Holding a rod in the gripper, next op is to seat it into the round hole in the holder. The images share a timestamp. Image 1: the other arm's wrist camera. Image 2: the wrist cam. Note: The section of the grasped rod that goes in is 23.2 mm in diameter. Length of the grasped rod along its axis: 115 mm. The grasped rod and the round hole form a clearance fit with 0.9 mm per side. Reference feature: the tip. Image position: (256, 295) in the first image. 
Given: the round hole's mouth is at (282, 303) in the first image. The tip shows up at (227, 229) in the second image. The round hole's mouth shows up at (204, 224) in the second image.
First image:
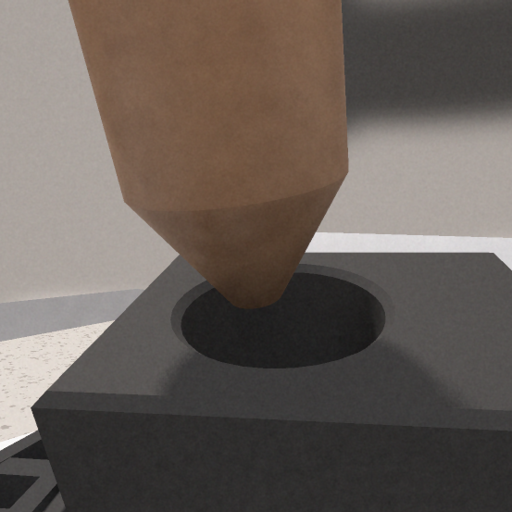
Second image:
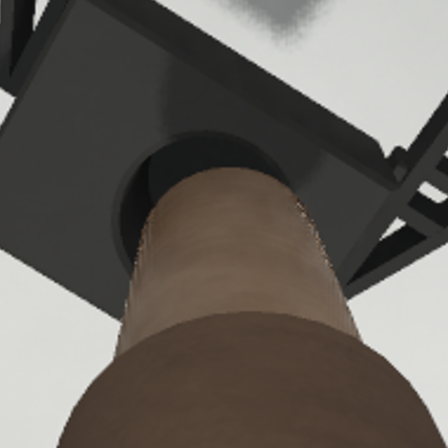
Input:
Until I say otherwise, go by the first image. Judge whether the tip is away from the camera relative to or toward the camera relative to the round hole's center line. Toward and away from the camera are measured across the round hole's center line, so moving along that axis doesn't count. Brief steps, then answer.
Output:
The first image: tip at (256, 295), round hole at (282, 303)
The second image: tip at (227, 229), round hole at (204, 224)
Let g be the gap along the axis, d the offset away from the first image's camera, and s the offset to the right in the first image
s ≈ -3.2 mm
In the first image it looks 1.0 mm out along the axis: 0.89 g + 0.45 d + 0.02 s = 1.0
In the second image it looks -0.4 mm out along the axis: 0.25 g + 0.97 d - 0.07 s = -0.4
Solving: g = 1.7 mm, d = -1.1 mm
So: Toward
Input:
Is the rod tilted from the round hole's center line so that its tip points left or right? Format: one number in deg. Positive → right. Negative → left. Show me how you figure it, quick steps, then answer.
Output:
Tip at (256, 295)
20 mm back along its center line: (228, 117)
If it were straight, that would be at (243, 115)
The difference has a component of 15.3 px left
At about 10.06 px/mm, that's 15.3 / 10.06 = 1.5 mm
Its tail end leans asin(1.5 / 20) = 4° that way, so its tip points right
So: 4
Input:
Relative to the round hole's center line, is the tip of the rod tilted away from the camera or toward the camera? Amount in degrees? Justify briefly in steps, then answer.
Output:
Tip at (256, 295)
20 mm back along its center line: (228, 117)
If it were straight, that would be at (243, 115)
The difference has a component of 0.3 px toward the camera
At about 0.61 px/mm, that's 0.3 / 0.61 = 0.5 mm
Its tail end leans asin(0.5 / 20) = 1° that way, so its tip points away from the camera
So: 1° away
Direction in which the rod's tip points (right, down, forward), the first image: [0.11, 0.90, 0.42]
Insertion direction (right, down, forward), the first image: [0.04, 0.92, 0.39]
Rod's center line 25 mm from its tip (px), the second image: (231, 282)
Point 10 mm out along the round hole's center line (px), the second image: (198, 242)
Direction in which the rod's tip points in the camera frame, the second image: [0.04, -0.30, 0.95]
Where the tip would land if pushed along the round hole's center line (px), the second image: (227, 226)
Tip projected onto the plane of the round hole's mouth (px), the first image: (256, 308)
